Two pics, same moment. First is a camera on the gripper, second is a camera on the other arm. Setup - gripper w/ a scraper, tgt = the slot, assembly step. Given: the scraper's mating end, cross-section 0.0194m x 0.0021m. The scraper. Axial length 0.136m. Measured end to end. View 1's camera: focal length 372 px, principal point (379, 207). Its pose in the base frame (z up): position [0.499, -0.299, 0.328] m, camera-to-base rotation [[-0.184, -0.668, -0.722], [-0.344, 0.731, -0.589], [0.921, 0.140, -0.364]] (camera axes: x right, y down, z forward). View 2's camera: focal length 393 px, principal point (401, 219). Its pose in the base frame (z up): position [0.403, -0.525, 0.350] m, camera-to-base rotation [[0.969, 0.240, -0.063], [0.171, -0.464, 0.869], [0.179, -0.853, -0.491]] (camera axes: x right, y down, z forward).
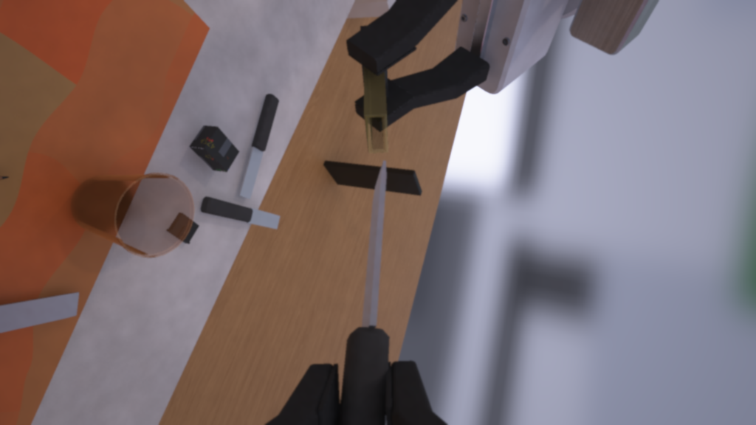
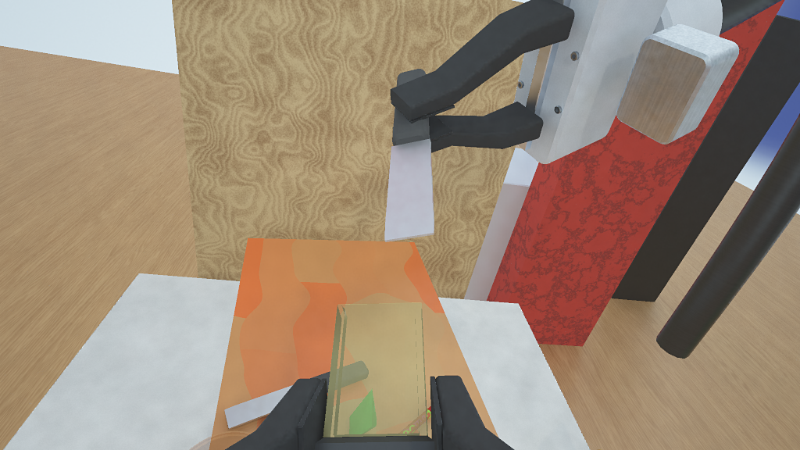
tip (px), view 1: (380, 174)
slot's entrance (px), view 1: (376, 135)
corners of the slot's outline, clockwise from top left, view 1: (369, 118), (382, 118), (383, 150), (372, 150)
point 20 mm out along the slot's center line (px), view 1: (378, 170)
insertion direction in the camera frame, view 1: [-0.03, -0.87, 0.49]
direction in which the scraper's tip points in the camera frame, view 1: [0.06, -0.85, 0.52]
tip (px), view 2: (409, 237)
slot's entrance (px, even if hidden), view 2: (380, 310)
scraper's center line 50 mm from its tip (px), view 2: (410, 159)
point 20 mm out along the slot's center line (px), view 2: (382, 260)
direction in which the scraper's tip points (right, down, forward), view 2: [-0.03, 0.70, -0.72]
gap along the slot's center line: 29 mm
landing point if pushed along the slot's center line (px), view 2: (411, 307)
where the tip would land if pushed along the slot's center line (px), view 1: (378, 120)

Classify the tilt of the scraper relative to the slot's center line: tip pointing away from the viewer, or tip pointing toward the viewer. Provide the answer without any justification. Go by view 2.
toward

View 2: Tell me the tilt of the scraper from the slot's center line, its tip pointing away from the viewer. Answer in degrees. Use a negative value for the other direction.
-5

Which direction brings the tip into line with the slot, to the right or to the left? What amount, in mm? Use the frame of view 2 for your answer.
left, 10 mm

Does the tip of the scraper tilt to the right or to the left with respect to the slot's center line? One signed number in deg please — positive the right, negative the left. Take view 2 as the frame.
-2

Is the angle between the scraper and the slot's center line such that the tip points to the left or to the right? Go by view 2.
left

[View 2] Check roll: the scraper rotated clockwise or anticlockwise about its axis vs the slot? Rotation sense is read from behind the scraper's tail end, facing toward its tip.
clockwise

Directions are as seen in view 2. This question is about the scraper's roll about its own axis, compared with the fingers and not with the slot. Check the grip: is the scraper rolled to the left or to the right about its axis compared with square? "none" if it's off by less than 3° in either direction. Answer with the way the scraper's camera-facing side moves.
left

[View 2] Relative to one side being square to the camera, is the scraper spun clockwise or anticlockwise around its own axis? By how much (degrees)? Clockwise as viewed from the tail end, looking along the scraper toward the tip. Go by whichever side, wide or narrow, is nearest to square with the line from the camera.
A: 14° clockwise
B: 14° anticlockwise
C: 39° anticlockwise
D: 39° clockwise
A

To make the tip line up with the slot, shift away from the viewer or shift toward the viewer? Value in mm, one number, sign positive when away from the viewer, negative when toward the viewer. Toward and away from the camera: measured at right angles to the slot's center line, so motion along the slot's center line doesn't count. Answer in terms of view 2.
2
